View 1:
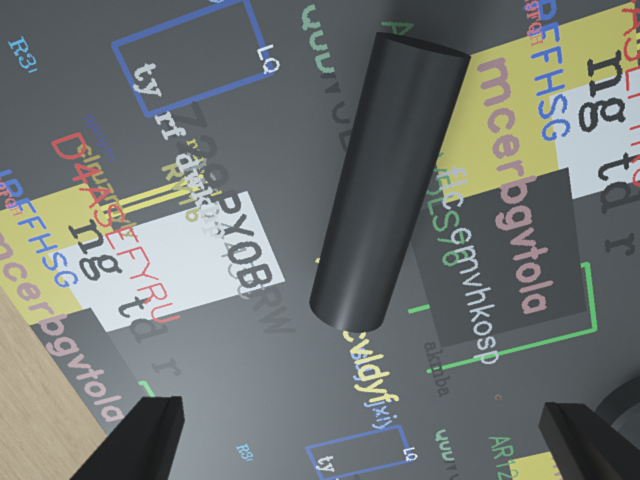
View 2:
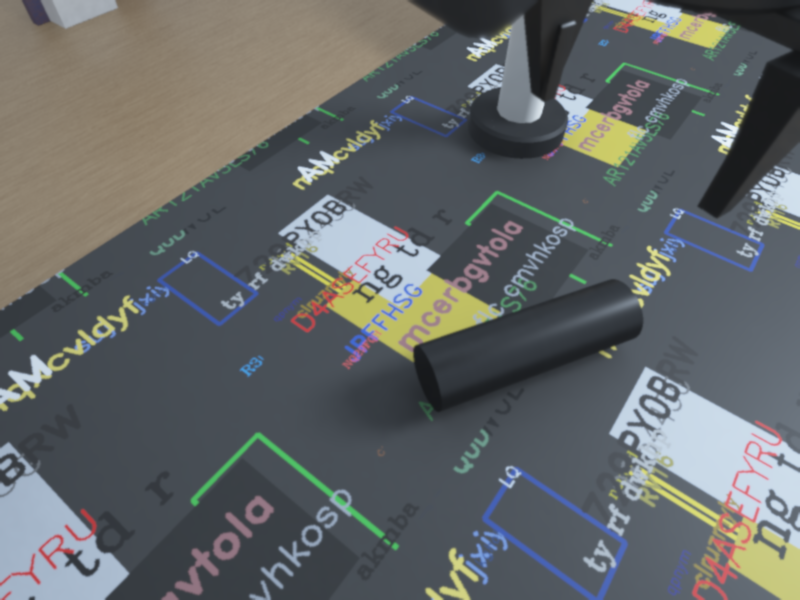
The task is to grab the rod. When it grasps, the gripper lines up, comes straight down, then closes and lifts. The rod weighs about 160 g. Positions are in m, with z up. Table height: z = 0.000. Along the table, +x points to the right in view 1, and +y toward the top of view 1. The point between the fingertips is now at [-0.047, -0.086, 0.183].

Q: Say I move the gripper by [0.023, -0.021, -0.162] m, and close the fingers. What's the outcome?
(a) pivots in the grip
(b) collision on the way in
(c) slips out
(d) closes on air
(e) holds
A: e

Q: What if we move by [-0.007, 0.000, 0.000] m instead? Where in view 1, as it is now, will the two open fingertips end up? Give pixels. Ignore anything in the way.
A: [145, 407] and [501, 413]

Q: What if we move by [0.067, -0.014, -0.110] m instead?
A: [427, 222] and [604, 226]
